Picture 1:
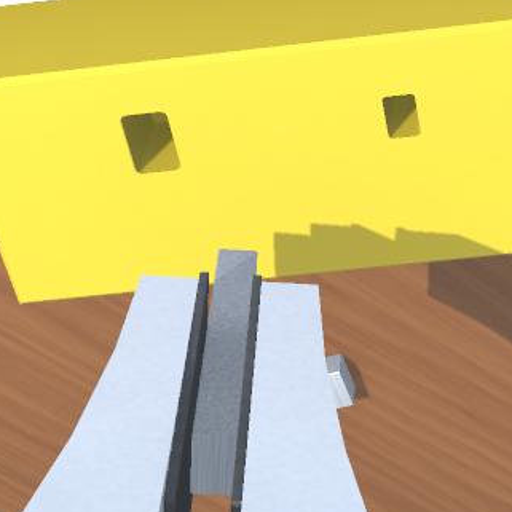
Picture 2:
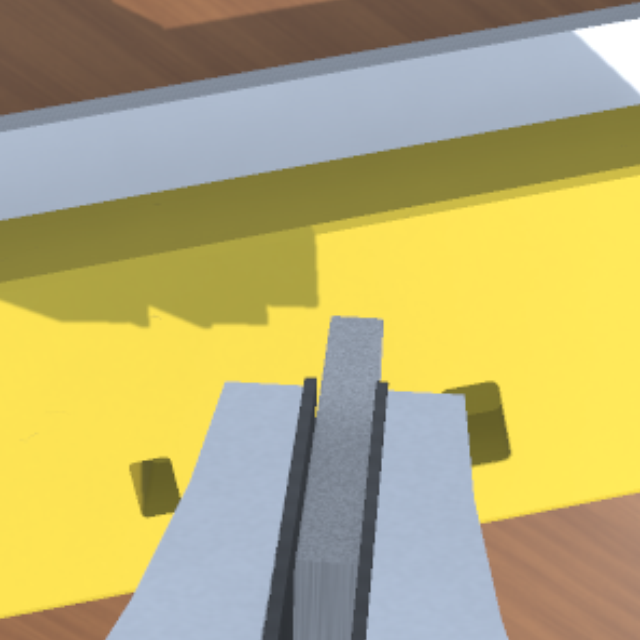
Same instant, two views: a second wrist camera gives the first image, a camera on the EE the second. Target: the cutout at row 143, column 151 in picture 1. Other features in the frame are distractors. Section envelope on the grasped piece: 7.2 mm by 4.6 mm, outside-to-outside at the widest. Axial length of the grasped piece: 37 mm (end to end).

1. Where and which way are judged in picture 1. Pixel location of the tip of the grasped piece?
(236, 276)

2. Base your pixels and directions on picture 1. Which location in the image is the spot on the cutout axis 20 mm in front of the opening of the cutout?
(119, 241)

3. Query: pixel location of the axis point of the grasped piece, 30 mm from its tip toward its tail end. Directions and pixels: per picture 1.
(219, 424)

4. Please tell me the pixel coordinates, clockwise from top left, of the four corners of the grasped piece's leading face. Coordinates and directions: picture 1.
(218, 248), (257, 250), (254, 303), (216, 301)

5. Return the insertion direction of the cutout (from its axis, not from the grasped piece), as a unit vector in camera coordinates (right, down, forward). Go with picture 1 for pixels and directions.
[0.00, -0.58, 0.82]

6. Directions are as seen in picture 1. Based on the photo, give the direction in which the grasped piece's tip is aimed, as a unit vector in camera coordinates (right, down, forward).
[-0.07, -0.47, 0.88]

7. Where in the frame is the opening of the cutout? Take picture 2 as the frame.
(475, 425)

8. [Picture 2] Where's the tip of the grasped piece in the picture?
(355, 353)

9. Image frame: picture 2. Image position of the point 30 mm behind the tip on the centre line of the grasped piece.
(332, 551)

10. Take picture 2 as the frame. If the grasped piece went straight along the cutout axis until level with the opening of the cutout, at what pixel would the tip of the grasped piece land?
(354, 312)

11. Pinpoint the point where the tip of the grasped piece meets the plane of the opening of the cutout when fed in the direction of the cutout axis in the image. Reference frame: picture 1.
(246, 227)

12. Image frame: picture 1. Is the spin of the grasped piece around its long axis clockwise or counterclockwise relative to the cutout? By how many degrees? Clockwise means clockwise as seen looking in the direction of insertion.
Clockwise, 14°

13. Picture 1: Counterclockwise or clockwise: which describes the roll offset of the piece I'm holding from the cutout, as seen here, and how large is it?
Clockwise, 14°.

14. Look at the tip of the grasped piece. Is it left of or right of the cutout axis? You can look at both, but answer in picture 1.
Right

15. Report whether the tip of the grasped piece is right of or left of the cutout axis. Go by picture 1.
Right

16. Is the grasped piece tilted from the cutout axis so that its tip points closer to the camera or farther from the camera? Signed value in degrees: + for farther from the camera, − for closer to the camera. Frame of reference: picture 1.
+8

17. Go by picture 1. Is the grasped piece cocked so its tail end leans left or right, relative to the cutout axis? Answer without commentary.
Right

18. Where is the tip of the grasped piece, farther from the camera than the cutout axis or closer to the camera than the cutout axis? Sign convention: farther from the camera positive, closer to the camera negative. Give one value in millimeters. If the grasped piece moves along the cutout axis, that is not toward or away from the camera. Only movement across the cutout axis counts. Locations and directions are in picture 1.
+8.4

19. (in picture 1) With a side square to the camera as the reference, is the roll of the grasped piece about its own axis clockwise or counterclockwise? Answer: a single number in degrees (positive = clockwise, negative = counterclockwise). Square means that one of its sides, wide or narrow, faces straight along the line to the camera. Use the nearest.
-4

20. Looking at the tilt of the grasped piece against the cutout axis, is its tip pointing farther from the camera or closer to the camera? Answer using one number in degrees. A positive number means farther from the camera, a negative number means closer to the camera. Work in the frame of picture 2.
-7

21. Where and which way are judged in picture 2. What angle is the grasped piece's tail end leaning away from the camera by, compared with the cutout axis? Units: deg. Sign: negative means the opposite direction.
+7
